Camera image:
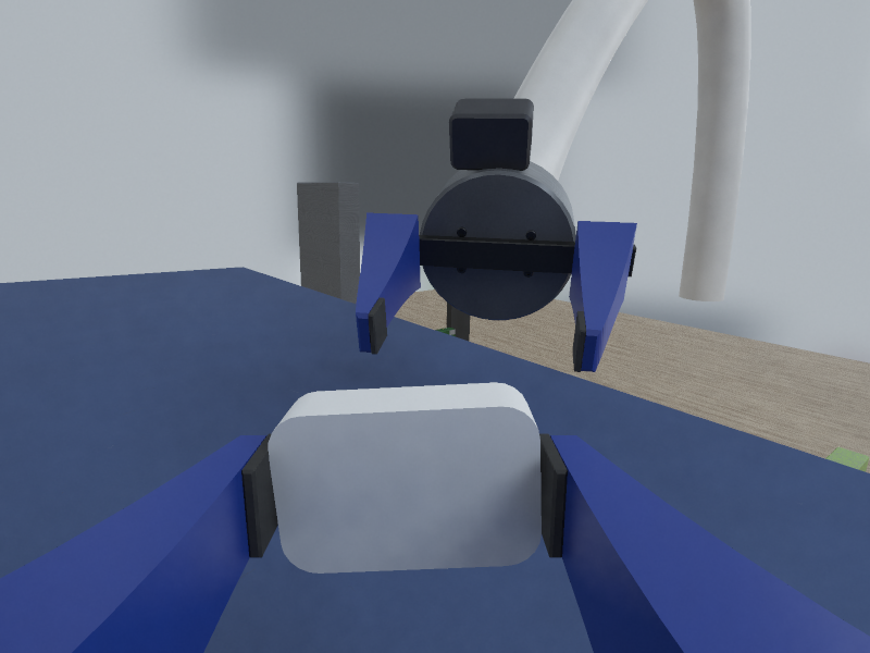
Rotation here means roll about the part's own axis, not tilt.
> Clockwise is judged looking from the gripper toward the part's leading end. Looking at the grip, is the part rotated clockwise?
No

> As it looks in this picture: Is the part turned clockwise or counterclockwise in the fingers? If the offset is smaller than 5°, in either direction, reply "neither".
neither

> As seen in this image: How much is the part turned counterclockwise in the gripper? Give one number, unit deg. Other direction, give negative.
3
